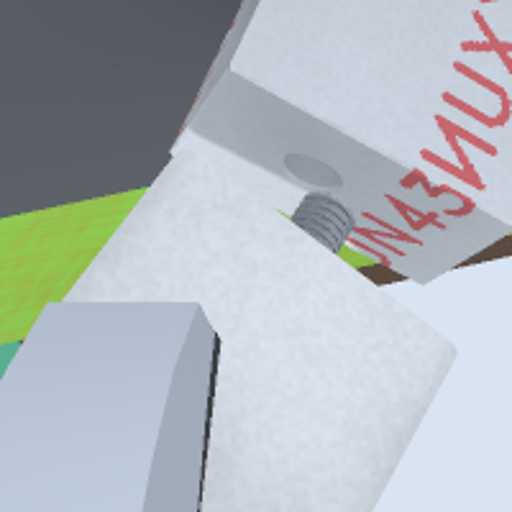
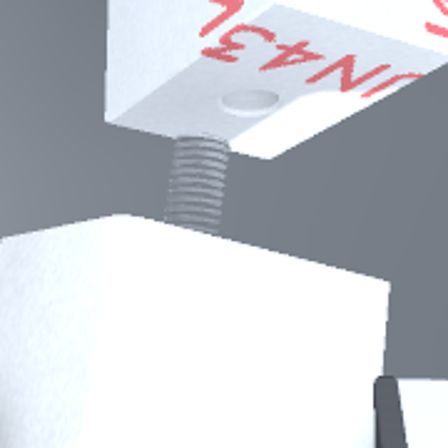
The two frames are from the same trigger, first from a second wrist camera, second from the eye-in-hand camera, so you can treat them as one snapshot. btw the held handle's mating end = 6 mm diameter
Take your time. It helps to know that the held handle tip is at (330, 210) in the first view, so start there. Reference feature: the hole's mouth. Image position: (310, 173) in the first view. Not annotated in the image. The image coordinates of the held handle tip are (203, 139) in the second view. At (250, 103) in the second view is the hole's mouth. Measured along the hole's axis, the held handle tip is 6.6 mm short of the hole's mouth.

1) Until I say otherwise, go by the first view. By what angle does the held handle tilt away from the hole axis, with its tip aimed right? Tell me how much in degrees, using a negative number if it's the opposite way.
+9.7
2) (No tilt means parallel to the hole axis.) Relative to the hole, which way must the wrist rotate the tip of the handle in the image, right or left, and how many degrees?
Left, 9.7 degrees
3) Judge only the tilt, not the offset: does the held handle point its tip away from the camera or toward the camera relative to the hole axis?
away
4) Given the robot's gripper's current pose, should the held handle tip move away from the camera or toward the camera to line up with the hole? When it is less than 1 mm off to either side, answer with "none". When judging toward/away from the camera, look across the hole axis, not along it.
away
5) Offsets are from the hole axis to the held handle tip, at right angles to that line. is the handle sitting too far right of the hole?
yes
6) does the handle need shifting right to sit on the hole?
no
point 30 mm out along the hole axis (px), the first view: (206, 423)
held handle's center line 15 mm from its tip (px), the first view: (256, 322)
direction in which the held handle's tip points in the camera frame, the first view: [0.41, -0.75, 0.52]
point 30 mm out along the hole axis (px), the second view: (261, 380)
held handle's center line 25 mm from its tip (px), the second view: (167, 388)
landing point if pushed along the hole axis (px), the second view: (202, 82)
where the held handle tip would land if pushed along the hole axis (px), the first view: (352, 157)
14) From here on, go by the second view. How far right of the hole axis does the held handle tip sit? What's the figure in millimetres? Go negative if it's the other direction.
-5.2
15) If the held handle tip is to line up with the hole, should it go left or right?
right
